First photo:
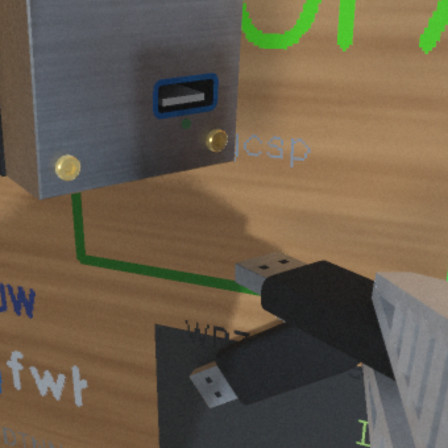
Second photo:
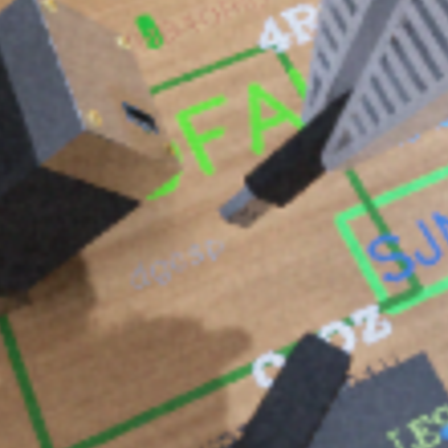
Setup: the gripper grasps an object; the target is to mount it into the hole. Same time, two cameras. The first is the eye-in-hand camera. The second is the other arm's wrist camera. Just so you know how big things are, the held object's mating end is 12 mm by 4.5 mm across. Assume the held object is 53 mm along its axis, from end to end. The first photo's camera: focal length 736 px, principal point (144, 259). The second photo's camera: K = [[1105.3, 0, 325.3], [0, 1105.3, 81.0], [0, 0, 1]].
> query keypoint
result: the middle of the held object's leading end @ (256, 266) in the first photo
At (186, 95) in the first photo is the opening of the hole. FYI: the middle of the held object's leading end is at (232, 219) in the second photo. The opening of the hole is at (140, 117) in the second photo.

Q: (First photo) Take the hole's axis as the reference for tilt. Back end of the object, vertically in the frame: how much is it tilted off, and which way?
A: 4°, up
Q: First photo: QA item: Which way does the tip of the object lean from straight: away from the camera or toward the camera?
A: The tip leans 2° away from the camera.
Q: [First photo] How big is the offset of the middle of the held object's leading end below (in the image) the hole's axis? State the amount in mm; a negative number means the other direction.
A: 24.7
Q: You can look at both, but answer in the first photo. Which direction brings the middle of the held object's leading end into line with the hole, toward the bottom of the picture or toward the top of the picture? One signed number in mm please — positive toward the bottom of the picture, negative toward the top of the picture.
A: -24.7
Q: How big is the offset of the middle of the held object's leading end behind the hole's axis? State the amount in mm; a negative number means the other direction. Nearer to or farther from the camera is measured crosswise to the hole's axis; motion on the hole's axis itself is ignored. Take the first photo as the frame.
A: 31.7
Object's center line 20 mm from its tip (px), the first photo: (322, 297)
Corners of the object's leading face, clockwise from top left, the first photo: (234, 262), (278, 250), (277, 269), (234, 282)
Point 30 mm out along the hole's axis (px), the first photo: (291, 132)
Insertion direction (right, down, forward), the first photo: [-0.52, -0.37, 0.77]
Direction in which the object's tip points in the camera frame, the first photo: [-0.52, -0.30, 0.80]
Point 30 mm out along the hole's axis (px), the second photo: (218, 57)
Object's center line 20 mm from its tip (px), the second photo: (283, 176)
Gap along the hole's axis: 6.7 mm
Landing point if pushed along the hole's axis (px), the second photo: (214, 232)
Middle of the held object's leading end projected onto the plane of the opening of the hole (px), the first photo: (237, 254)
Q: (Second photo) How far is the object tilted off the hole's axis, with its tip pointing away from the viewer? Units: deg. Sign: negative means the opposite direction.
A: -2
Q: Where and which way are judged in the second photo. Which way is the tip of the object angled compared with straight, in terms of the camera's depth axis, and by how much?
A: Toward the camera, 2°
